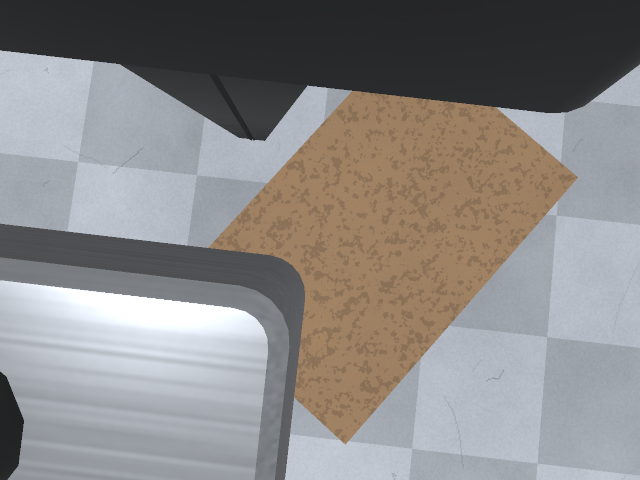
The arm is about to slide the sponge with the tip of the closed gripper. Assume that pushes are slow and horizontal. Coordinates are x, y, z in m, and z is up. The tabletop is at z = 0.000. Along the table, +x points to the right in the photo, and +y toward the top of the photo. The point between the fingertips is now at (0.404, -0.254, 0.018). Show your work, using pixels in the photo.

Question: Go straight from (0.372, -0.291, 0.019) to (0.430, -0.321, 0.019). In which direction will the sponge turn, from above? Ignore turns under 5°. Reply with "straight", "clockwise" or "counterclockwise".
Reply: Center of mass: (373, 236)
Path: (150, 242) to (338, 338)
Looking along the push, its line passes 0.033 m right of the center of mass.
Pushing on the right turns it counterclockwise.
Answer: counterclockwise
